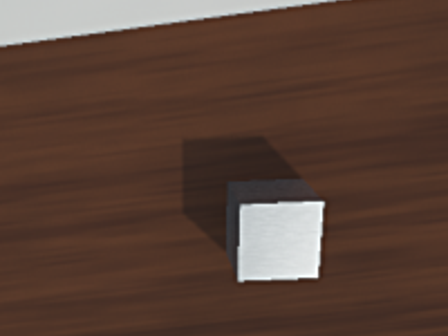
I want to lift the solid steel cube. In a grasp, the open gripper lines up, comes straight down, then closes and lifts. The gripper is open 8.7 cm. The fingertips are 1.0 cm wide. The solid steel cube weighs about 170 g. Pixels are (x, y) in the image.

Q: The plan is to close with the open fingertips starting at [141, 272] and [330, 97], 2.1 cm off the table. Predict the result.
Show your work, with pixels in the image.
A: Way in: clear.
The fingers overlap it by 0.7 cm from their tips.
They only catch its edge, so the first finger pushes it aside.
Answer: A finger catches its edge, and pushes it aside.
